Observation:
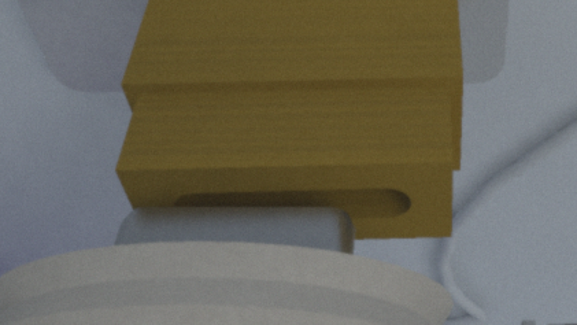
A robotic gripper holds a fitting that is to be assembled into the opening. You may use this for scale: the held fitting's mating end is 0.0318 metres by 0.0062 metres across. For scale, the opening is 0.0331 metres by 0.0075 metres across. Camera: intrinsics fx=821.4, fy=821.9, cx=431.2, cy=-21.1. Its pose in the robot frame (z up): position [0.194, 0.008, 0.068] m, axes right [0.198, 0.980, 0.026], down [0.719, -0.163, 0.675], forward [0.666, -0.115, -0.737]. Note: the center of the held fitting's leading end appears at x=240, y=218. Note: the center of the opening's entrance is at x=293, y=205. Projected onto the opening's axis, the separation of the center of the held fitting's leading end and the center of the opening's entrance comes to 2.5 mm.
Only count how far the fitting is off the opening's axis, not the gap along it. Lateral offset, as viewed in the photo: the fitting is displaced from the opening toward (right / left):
Left
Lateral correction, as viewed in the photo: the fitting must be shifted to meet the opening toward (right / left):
Right
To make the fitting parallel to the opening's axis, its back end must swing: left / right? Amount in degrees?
right, 2°
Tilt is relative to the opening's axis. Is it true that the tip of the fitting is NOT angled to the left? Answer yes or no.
yes
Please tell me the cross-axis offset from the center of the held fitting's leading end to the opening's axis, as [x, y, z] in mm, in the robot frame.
[2.4, 6.5, 0.0]
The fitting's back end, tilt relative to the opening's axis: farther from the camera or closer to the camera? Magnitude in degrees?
0°
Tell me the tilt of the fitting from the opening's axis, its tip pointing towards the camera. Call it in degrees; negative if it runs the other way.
0
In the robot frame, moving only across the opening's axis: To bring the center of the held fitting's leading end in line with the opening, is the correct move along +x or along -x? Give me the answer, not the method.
+x
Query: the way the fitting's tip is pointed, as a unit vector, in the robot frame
[0.00, 0.03, -1.00]
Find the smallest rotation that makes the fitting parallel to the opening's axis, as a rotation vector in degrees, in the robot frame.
[-2, 0, 0]
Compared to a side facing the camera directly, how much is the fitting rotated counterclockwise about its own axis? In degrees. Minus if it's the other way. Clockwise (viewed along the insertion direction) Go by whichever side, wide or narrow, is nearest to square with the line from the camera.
15
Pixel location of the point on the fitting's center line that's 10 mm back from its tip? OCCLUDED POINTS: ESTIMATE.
x=226, y=288
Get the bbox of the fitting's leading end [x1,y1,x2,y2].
[126, 206, 349, 230]
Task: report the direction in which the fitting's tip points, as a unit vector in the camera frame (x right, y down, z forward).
[0.00, -0.68, 0.74]
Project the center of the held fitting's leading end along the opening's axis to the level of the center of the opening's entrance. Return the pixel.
x=242, y=202
